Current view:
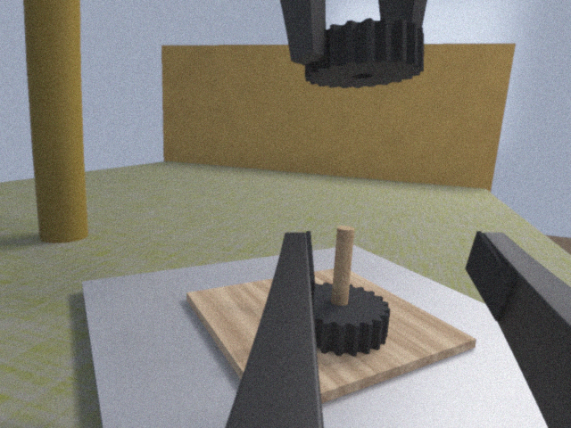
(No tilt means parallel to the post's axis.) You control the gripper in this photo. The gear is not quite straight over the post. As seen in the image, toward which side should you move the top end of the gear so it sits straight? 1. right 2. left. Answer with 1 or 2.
1

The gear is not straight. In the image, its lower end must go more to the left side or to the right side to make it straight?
left

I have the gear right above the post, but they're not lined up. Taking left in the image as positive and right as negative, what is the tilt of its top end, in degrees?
6°

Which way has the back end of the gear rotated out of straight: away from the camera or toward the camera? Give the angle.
Away from the camera, 6°

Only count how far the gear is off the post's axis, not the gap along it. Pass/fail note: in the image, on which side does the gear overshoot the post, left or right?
Right

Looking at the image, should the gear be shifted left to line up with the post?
Yes

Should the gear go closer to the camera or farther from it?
Farther
